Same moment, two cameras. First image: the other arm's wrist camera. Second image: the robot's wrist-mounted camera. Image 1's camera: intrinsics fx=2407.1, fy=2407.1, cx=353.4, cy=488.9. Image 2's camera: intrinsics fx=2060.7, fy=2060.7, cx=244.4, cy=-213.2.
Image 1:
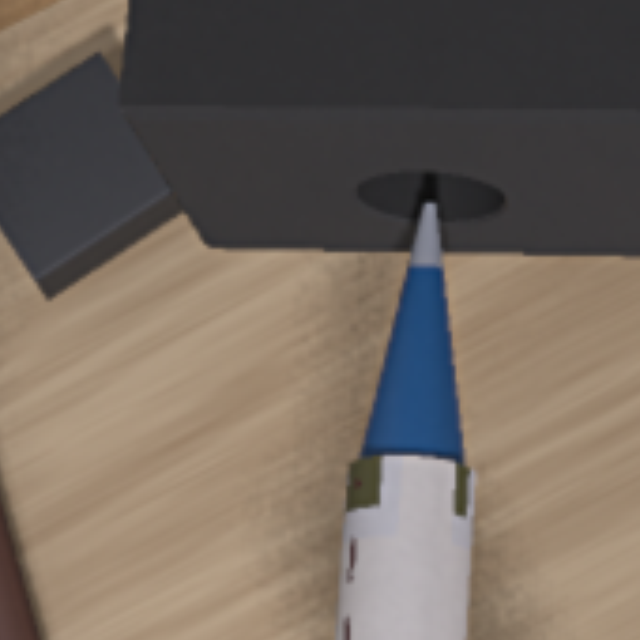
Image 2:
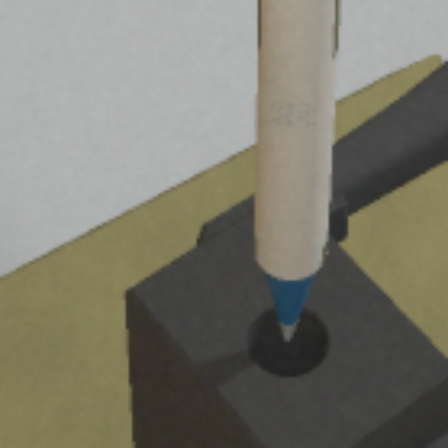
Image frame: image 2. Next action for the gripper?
It's lined up and straight, so guide it straight in.
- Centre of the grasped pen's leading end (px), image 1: (429, 205)
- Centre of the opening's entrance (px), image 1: (430, 199)
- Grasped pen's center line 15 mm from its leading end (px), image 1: (413, 445)
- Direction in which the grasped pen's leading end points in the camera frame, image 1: [0.07, -0.97, 0.23]
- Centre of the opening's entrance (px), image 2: (287, 339)
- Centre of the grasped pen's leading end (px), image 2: (287, 337)
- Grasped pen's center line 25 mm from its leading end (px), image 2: (292, 201)
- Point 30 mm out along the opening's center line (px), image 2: (293, 173)
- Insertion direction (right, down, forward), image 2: [-0.01, 0.74, 0.67]
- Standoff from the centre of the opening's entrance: 0.04 cm
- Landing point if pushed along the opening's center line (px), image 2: (287, 339)
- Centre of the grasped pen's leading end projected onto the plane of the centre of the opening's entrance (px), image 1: (430, 199)
